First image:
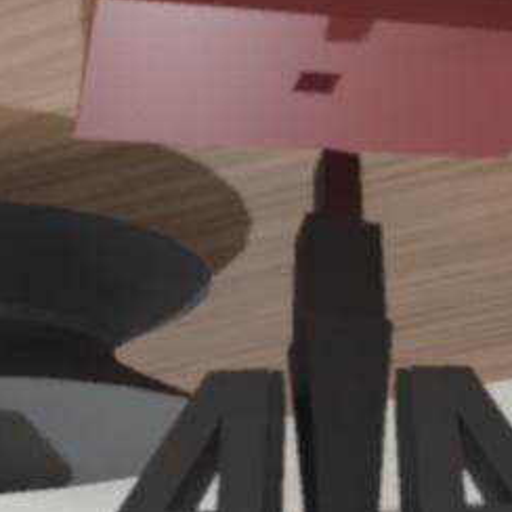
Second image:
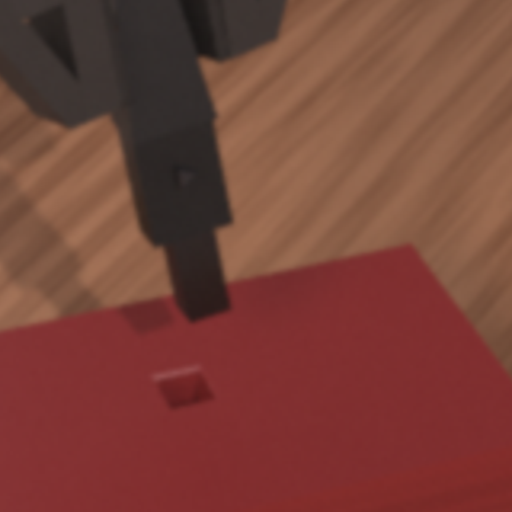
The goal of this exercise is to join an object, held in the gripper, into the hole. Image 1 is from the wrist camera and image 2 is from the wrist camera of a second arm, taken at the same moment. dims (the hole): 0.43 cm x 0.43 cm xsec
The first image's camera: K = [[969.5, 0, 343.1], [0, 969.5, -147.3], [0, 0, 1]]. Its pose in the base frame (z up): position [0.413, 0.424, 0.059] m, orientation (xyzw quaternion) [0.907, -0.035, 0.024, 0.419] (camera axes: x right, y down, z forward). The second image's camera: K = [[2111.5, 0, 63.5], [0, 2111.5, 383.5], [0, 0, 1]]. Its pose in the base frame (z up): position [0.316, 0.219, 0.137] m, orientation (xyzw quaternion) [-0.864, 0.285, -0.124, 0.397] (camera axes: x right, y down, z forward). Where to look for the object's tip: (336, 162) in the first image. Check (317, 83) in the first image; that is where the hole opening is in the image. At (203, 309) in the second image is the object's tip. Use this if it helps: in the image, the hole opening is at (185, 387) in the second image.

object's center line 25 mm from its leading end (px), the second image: (148, 44)
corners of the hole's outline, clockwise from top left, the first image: (302, 71), (342, 74), (332, 93), (293, 91)
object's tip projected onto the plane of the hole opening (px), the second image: (200, 383)
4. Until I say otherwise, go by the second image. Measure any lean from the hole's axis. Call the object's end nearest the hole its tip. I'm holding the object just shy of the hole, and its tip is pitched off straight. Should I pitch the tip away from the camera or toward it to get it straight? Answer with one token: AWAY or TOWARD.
AWAY
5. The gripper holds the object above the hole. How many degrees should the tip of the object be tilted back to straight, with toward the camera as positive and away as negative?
-12°
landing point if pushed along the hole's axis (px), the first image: (331, 83)
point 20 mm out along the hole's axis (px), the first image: (329, 280)
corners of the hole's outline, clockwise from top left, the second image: (155, 377), (199, 367), (216, 397), (171, 407)
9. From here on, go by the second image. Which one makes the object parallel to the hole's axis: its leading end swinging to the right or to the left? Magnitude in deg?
left, 13°
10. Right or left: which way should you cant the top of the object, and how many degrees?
Right, 13 degrees
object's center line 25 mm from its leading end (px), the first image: (340, 419)
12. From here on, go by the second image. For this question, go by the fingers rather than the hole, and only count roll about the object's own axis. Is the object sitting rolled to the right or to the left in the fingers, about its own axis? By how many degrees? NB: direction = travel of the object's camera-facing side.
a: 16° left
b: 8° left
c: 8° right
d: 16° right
a
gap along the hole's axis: 8.7 mm
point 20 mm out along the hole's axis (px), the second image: (192, 208)
